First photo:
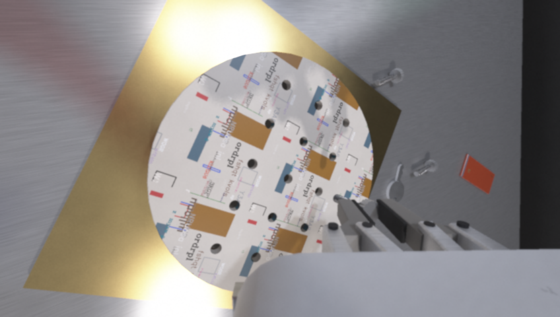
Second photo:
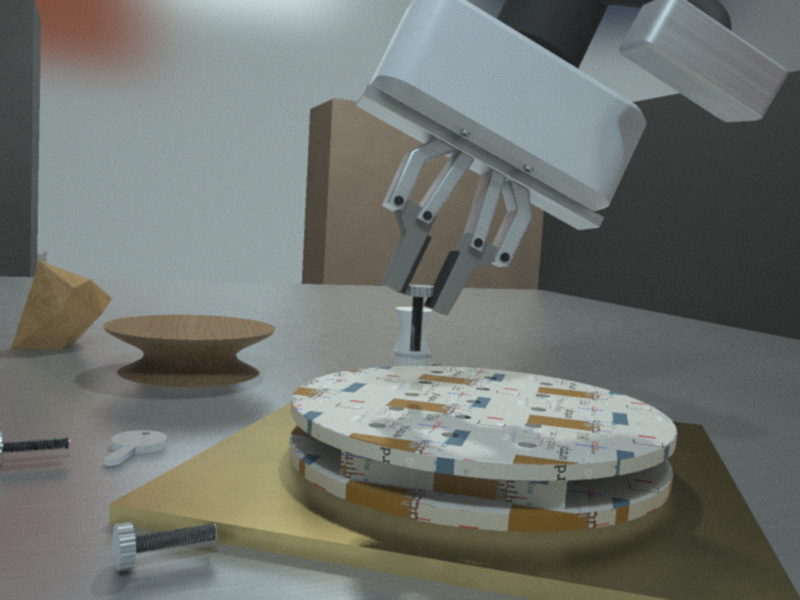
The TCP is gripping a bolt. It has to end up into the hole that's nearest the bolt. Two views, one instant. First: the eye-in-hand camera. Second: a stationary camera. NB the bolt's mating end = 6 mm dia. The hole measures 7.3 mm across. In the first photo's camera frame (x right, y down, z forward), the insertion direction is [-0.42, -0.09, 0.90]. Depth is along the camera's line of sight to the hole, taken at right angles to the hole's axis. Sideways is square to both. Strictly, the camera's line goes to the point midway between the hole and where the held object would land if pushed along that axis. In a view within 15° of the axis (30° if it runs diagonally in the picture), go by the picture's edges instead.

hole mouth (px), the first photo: x=318, y=191
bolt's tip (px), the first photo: x=336, y=198
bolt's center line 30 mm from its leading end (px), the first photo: x=369, y=212
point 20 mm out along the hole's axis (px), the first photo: x=334, y=198
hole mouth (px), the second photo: x=412, y=394
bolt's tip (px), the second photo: x=415, y=351
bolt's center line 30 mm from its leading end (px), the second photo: x=418, y=288
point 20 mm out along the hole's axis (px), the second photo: x=414, y=353
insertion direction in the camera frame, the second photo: [-0.06, 0.99, 0.09]
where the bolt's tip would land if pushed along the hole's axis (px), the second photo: x=412, y=394
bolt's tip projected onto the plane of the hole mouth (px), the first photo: x=318, y=190
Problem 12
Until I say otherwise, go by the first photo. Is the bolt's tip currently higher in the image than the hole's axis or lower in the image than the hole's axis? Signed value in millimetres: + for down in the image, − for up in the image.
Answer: -1
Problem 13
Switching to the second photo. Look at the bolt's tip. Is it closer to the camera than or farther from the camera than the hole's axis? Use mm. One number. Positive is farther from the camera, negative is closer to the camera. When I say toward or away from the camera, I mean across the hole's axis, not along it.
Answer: -1
